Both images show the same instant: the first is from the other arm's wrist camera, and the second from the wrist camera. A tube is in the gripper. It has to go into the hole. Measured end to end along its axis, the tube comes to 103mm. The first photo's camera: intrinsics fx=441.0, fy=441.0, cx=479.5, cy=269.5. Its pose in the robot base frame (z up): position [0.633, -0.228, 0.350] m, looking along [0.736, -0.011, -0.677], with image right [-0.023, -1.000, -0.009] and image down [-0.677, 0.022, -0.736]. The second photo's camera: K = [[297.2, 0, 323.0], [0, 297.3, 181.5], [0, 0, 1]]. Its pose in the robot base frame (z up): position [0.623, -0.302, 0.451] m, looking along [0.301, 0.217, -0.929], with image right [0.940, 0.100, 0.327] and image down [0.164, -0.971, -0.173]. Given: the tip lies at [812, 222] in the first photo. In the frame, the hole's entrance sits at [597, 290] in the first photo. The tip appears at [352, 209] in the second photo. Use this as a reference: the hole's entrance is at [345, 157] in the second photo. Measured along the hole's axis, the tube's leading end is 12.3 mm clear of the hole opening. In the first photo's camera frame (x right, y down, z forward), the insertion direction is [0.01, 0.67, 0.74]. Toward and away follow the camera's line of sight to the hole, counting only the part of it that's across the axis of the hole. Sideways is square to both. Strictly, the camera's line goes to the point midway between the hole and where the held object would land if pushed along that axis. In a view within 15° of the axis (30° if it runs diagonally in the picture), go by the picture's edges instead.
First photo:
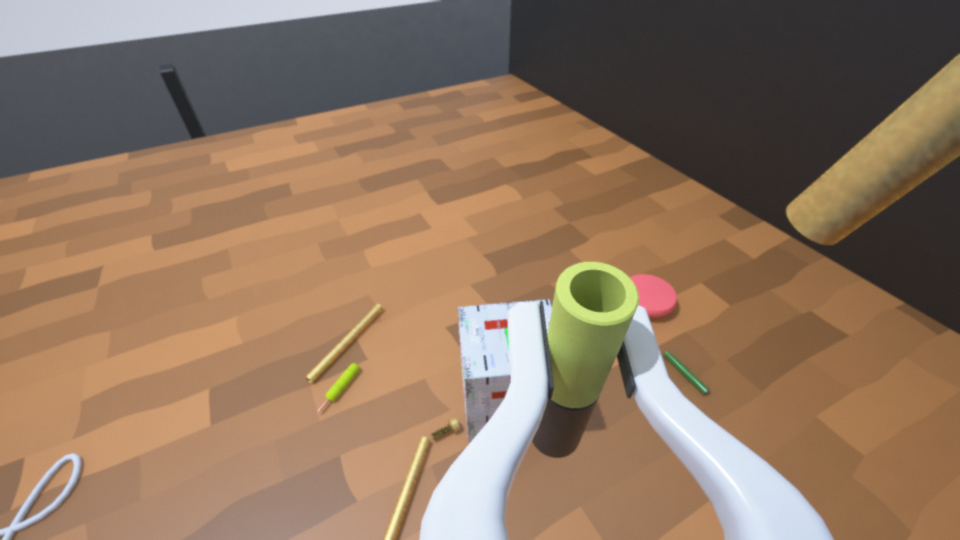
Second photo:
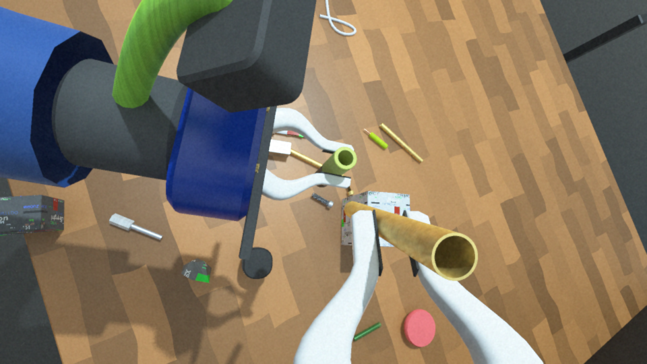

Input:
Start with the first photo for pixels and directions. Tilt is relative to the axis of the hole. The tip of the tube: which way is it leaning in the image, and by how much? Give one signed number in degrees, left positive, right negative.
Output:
14°
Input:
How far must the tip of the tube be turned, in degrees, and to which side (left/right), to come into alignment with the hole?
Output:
14 degrees, right
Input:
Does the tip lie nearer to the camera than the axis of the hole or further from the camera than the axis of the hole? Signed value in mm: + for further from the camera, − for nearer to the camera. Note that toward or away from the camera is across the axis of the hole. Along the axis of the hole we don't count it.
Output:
21
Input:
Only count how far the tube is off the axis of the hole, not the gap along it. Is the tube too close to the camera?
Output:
No.
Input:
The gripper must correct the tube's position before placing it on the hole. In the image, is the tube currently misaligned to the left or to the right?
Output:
To the right
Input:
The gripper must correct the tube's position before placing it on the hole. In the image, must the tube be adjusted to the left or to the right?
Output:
To the left
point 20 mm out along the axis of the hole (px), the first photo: [625, 197]
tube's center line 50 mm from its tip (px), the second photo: [377, 221]
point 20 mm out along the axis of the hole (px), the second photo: [357, 147]
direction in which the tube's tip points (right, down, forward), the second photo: [-0.08, 0.01, 1.00]
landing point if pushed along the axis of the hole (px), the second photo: [345, 211]
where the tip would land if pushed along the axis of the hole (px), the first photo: [773, 275]
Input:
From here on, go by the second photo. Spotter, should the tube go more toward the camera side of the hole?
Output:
No
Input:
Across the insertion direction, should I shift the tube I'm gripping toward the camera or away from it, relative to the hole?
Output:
I should shift it away from the camera.
